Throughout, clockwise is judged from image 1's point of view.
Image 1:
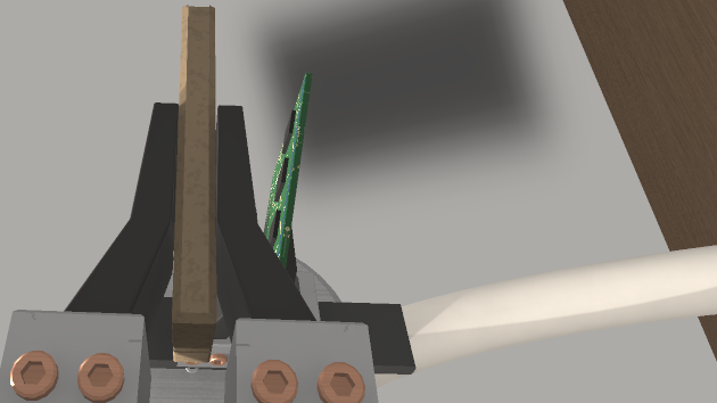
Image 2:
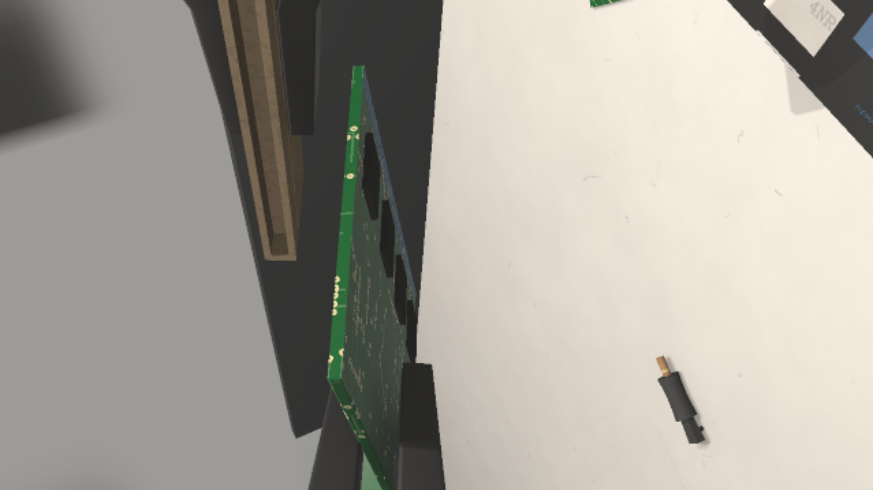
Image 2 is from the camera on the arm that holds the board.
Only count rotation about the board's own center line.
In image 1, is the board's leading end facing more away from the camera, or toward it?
toward
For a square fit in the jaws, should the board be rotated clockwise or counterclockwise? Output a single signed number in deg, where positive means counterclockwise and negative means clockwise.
11
